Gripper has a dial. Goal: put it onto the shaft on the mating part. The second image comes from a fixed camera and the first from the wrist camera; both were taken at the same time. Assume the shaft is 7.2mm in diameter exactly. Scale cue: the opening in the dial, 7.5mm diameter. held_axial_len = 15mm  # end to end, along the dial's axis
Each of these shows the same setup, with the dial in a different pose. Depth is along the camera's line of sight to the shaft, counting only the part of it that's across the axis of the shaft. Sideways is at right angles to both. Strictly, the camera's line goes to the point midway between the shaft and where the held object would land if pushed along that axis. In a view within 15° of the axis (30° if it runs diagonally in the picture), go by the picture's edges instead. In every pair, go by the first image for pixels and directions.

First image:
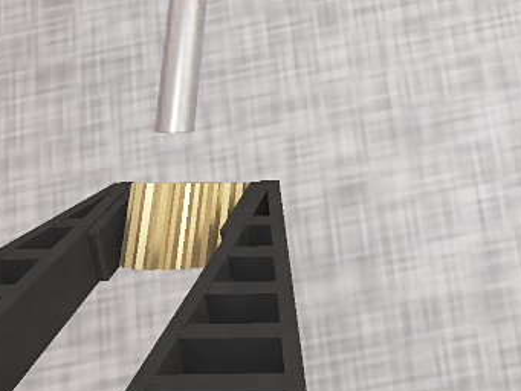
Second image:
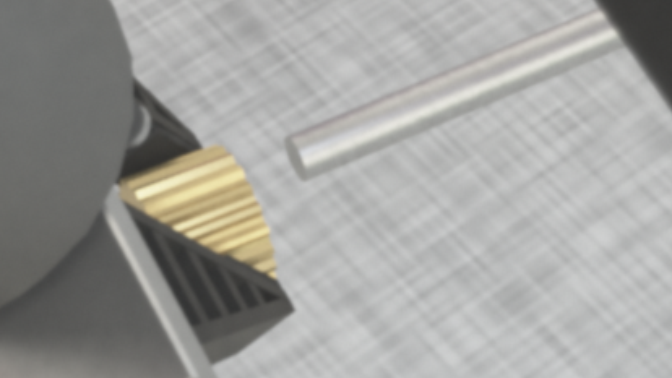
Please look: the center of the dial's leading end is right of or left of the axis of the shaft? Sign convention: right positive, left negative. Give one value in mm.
5
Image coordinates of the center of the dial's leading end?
[194, 182]

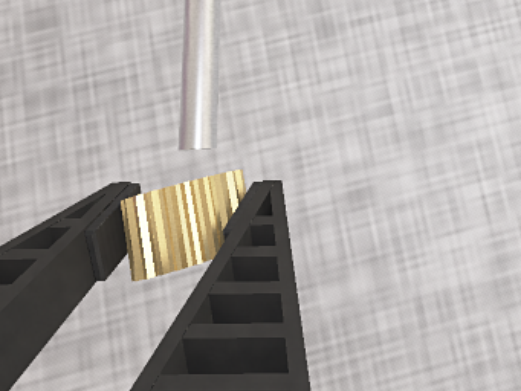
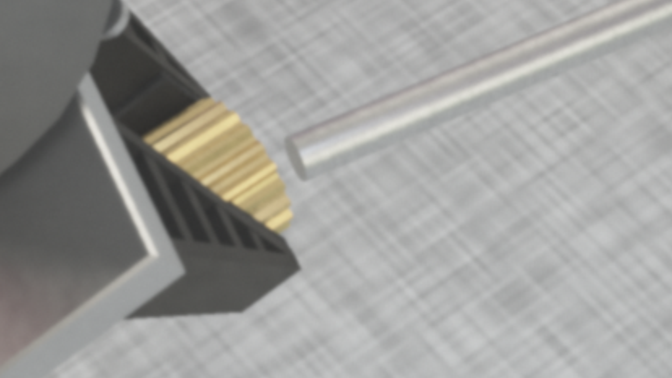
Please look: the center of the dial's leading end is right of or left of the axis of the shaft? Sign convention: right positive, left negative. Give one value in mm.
-2
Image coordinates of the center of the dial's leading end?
[183, 184]
